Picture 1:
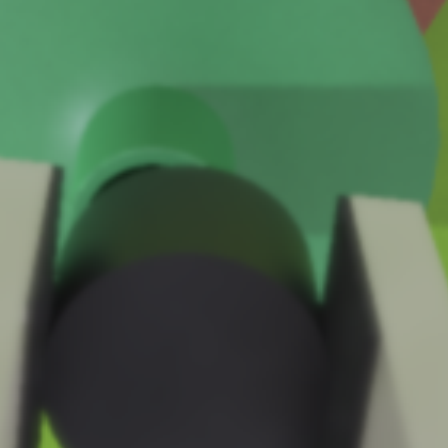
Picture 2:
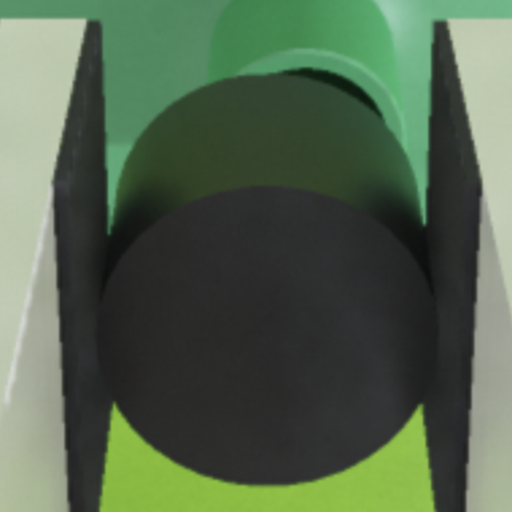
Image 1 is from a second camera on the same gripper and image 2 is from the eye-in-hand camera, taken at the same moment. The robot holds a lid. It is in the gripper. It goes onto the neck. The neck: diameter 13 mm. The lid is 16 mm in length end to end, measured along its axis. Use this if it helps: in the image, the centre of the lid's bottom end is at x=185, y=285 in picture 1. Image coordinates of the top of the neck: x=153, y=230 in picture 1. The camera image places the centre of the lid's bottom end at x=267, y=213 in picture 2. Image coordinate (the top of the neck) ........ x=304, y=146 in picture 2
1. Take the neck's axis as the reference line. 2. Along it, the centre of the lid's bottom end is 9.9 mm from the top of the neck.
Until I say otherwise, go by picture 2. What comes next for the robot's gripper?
Shift the lid 2.4 mm right. Then push it straight on.
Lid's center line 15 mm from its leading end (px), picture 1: x=185, y=381
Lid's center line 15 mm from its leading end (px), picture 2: x=267, y=334
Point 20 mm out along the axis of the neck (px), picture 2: x=310, y=290
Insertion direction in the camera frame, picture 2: [0.00, -0.46, 0.89]
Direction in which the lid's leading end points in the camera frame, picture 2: [0.00, -0.46, 0.89]
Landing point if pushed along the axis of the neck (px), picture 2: x=267, y=147
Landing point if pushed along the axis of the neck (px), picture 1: x=185, y=233
